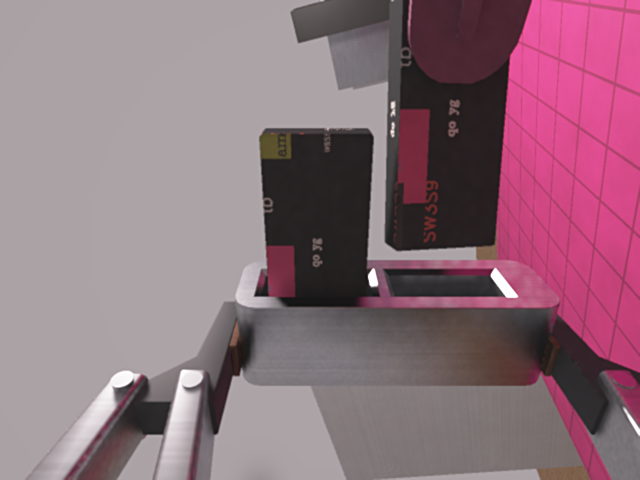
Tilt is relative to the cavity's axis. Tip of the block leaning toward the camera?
Yes
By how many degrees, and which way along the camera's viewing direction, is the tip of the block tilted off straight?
11° toward the camera
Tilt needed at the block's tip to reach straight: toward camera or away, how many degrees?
Away, 11°
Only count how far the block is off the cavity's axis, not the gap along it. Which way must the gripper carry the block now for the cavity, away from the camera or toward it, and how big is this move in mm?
Away from the camera, 5 mm.
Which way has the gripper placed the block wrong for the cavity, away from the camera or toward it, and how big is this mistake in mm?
Toward the camera, 5 mm.
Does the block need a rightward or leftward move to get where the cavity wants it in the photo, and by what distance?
Rightward, 3 mm
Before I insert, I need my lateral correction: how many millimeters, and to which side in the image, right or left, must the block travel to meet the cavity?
3 mm, right
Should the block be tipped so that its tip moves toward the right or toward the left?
Its tip should move toward the left.
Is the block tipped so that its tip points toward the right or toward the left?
Its tip points toward the right.
